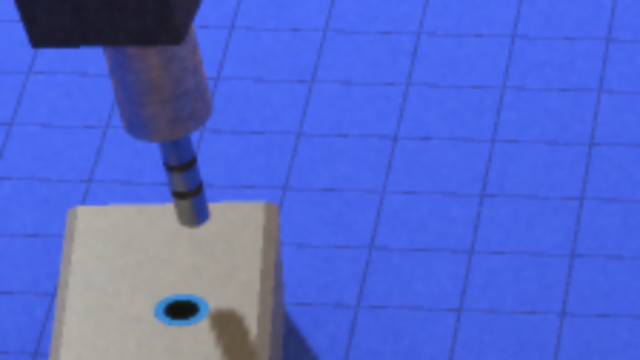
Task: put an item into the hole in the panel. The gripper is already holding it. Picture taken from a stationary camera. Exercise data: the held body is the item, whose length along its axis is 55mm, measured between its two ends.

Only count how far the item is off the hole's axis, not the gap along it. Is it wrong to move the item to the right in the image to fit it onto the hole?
Yes
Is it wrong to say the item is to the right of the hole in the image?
No
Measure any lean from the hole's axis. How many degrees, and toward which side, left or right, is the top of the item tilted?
8 degrees, left
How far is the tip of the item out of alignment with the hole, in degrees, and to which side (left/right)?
8 degrees, right
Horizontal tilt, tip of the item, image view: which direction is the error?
Right
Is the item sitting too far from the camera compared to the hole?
Yes
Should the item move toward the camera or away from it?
toward
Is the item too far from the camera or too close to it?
Too far from the camera, by 7 mm.
